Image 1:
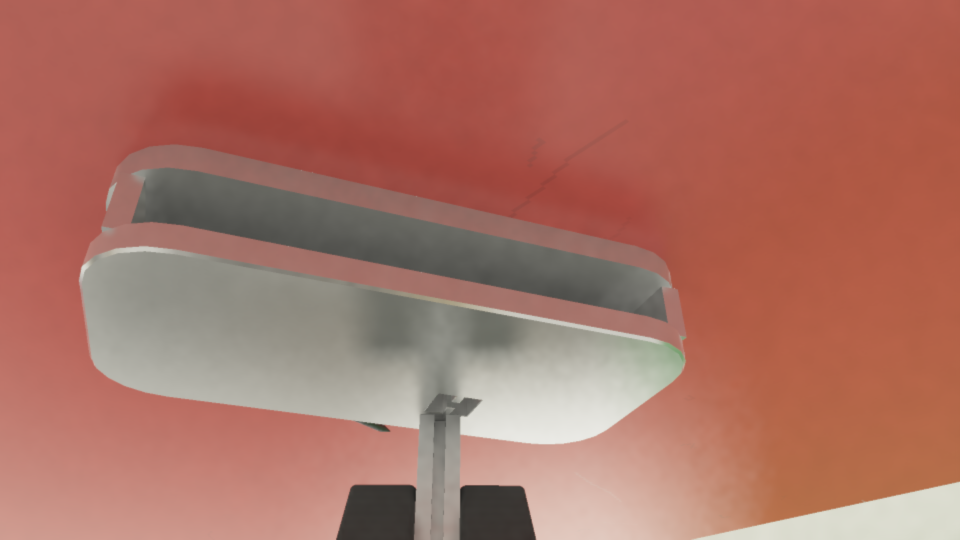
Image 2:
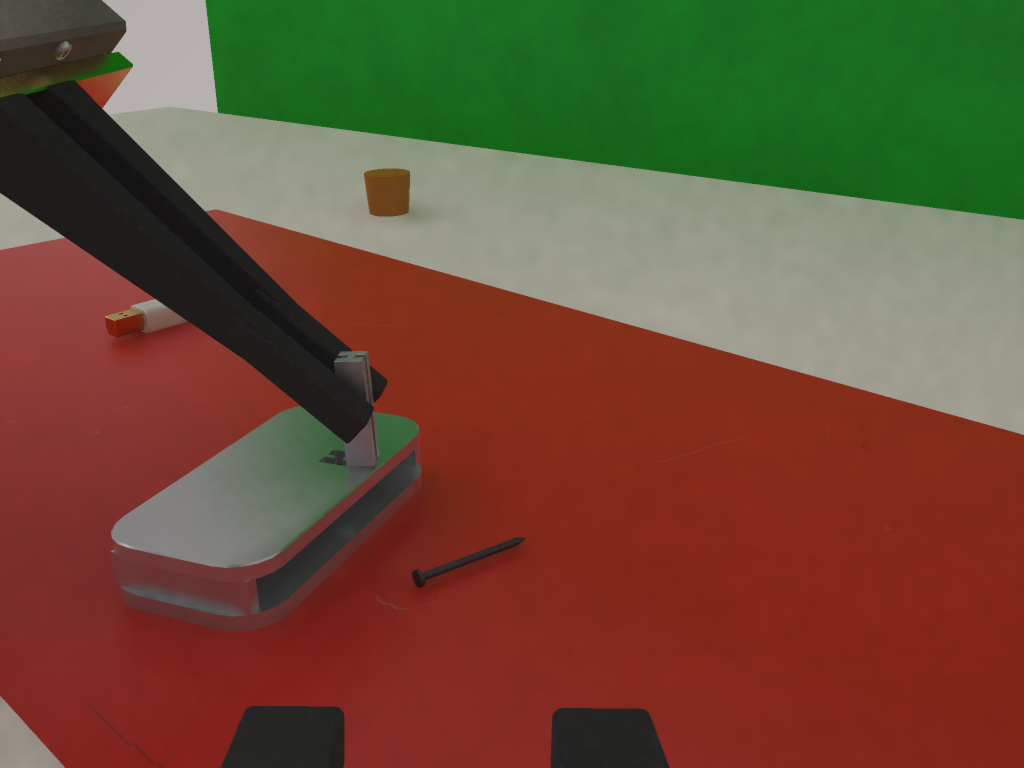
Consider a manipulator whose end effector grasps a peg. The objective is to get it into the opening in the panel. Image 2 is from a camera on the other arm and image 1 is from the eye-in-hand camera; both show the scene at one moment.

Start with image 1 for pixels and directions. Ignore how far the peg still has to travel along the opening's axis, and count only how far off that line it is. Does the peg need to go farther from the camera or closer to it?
Closer to the camera, by 6.8 mm.
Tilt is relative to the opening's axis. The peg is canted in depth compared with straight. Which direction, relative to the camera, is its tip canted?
Away from the camera
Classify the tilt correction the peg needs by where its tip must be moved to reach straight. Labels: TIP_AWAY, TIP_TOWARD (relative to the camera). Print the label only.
TIP_TOWARD
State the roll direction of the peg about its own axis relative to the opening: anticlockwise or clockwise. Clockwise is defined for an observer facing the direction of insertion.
Anticlockwise
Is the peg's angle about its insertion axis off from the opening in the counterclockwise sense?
Yes.
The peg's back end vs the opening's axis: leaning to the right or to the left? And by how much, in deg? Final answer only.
0°
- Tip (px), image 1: (440, 422)
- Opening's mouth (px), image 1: (453, 405)
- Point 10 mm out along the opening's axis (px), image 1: (452, 463)
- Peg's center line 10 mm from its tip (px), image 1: (438, 477)
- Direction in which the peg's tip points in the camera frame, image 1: [-0.01, -0.81, 0.59]
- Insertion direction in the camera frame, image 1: [-0.01, -0.83, 0.55]
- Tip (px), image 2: (363, 460)
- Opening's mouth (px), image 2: (339, 457)
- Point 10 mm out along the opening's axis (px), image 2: (336, 422)
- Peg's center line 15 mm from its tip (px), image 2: (356, 406)
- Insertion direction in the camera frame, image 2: [0.02, 0.93, 0.37]
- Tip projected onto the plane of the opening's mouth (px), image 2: (363, 461)
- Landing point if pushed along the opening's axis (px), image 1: (440, 421)
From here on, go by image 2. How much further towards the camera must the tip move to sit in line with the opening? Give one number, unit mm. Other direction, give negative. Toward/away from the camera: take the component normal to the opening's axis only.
-3.8
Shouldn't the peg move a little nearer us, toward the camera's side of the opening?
No
